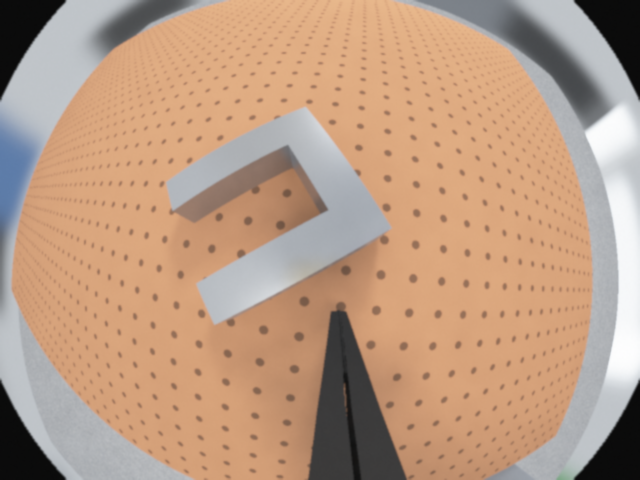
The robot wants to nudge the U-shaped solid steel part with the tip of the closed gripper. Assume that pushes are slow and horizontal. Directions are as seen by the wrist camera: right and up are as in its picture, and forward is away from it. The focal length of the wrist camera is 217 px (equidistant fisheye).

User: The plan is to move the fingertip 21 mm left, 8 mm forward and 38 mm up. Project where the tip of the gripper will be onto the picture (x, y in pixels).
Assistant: (298, 245)

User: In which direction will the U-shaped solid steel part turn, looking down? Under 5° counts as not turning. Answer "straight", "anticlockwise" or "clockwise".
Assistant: straight
